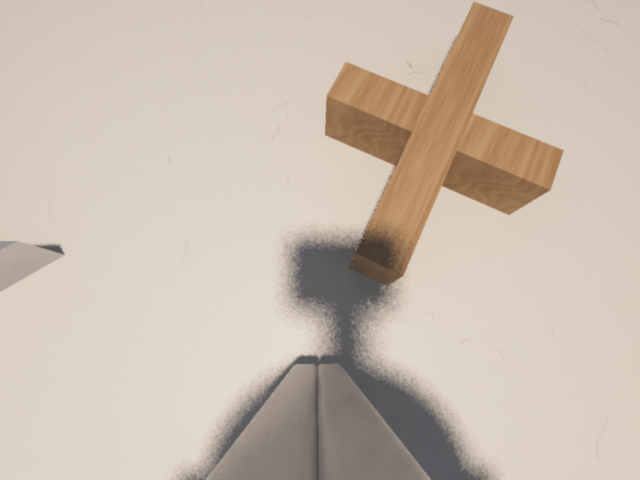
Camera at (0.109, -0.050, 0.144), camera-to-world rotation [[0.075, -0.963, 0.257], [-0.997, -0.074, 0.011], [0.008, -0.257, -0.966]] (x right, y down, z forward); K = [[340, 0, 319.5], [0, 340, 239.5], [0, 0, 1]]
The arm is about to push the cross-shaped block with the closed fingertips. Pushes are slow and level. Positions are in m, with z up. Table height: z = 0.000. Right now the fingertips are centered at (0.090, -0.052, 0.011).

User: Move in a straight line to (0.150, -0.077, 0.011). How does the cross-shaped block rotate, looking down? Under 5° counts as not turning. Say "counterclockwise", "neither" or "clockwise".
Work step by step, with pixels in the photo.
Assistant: The push goes from (317, 385) to (389, 232).
In the photo, it goes mostly up.
The center of mass is at (431, 141). Projected to the push's height, it's at (429, 145).
The push's line passes through the center of mass.
Pushing up, through the center of mass, slides it with almost no turn.
Answer: neither
